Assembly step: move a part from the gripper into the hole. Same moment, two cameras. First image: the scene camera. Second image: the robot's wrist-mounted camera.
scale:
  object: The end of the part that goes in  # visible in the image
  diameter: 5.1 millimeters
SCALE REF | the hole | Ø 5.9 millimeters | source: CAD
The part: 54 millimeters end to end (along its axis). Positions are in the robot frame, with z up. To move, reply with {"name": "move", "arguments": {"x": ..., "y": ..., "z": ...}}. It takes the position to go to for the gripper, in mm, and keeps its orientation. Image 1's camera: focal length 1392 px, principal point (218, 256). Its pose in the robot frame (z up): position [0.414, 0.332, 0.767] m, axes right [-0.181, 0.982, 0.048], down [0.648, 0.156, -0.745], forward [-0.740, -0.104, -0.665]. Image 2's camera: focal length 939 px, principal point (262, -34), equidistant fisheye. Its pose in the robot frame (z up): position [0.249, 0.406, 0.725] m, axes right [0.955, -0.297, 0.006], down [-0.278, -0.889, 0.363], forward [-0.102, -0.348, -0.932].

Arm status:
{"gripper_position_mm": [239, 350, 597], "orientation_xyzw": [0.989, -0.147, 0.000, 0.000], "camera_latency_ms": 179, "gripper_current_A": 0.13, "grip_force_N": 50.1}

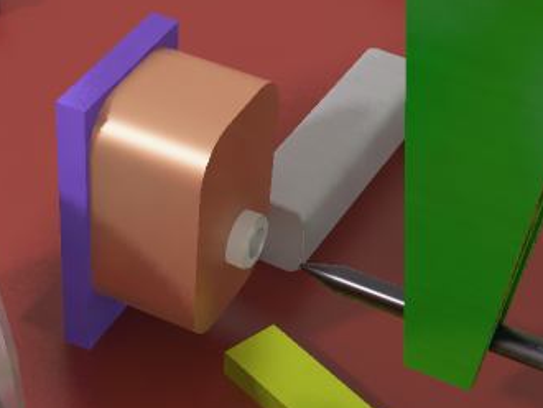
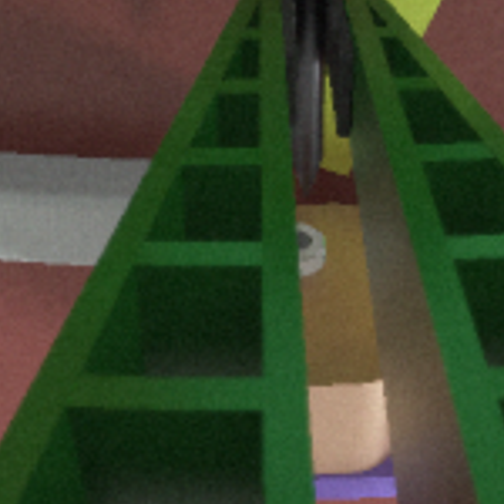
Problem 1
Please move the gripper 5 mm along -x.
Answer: {"name": "move", "arguments": {"x": 234, "y": 350, "z": 597}}
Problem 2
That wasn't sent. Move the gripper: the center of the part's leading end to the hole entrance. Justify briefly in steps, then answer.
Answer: Now at [239, 350, 597]
Move by [-5, -9, -1]
x: 239 - 5 = 234
y: 350 - 9 = 341
z: 597 - 1 = 596
=> {"name": "move", "arguments": {"x": 234, "y": 341, "z": 596}}
